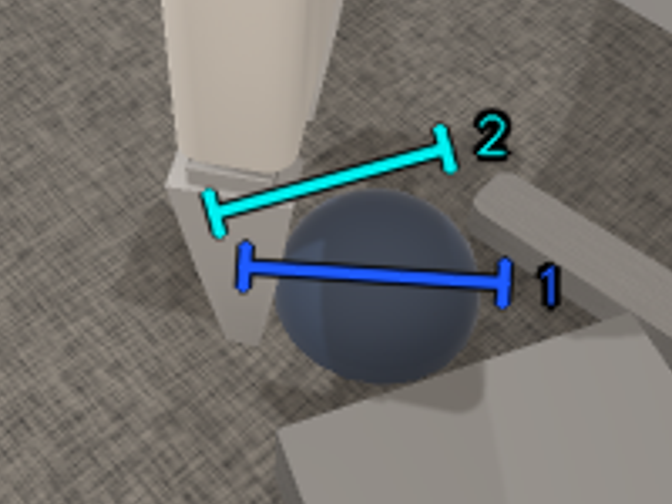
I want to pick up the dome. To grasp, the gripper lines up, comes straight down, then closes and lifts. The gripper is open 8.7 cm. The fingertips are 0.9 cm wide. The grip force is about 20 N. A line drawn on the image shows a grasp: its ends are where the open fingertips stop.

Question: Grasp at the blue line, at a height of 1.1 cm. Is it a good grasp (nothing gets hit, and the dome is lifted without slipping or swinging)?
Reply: Yes.
